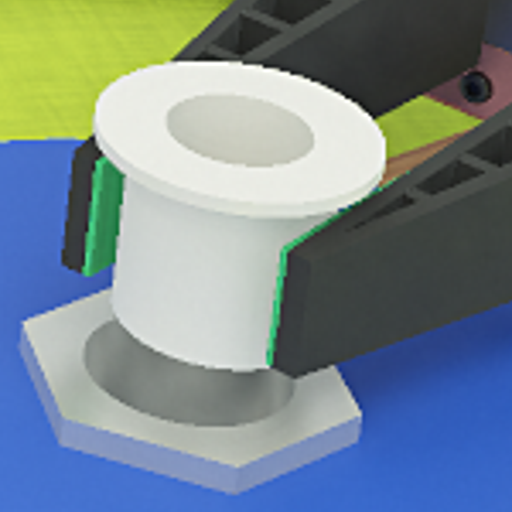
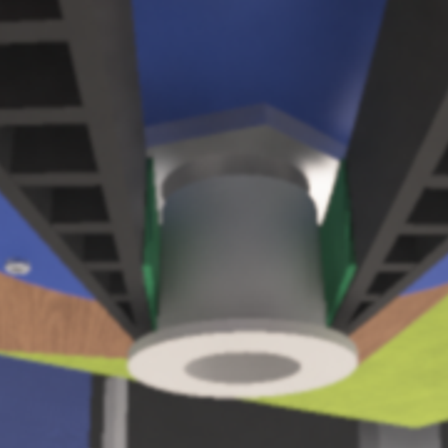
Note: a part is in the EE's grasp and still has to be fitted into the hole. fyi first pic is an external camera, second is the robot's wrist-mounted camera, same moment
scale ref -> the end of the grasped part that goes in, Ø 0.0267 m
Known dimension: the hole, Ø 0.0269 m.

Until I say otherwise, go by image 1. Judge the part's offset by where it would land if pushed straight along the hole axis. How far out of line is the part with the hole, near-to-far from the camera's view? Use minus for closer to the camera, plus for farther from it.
+4 mm
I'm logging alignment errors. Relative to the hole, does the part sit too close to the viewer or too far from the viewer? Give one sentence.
It sits too far from the viewer.
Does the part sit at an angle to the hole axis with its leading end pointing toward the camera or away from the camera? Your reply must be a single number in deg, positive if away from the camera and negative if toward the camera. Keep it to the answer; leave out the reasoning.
0
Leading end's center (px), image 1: (216, 312)
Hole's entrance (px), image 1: (188, 367)
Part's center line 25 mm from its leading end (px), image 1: (237, 144)
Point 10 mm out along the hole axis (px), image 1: (196, 301)
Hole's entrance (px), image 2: (235, 192)
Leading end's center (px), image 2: (239, 213)
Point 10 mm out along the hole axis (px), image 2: (236, 242)
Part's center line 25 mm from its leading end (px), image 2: (242, 355)
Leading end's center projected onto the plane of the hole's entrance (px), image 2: (238, 179)
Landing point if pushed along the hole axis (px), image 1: (210, 356)
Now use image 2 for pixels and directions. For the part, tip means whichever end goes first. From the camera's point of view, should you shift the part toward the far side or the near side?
The far side
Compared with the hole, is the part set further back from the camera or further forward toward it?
Further forward
